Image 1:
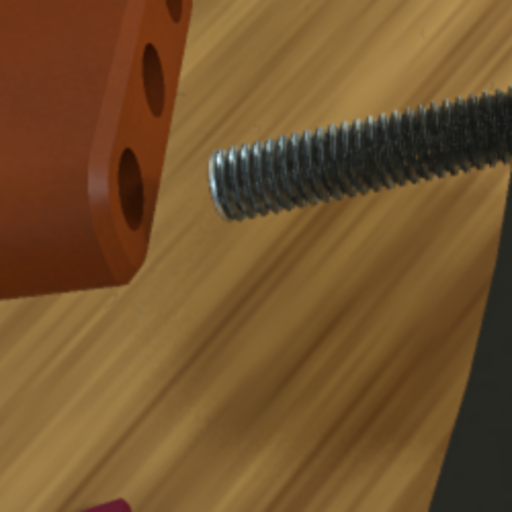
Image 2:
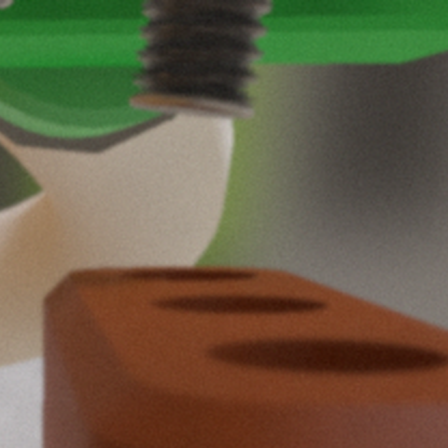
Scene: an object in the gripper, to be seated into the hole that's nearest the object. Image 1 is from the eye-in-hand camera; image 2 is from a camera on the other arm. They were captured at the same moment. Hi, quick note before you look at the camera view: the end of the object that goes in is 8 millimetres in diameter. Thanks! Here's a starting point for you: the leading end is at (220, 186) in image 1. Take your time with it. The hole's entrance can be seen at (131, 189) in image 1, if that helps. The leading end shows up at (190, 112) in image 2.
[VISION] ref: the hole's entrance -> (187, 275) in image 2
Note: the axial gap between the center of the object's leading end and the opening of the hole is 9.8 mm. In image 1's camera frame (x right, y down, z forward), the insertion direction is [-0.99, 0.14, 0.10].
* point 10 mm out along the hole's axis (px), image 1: (223, 177)
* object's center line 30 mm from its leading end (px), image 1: (499, 126)
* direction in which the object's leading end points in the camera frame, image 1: [-0.96, 0.23, 0.16]
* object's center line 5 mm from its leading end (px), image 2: (203, 26)
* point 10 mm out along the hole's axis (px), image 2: (194, 107)
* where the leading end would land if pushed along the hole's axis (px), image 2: (183, 273)
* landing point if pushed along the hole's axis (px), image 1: (129, 198)
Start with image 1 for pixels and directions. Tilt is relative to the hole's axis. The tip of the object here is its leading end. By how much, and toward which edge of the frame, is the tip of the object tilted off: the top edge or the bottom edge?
5° toward the bottom edge
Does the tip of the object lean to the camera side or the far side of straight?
It leans to the far side, by 5°.
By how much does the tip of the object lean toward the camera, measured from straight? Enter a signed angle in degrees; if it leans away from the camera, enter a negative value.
-5°
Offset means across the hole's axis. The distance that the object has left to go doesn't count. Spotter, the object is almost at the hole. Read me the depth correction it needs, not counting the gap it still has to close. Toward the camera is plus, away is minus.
-0.9 mm
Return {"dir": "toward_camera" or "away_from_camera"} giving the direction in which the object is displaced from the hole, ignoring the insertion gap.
{"dir": "toward_camera"}
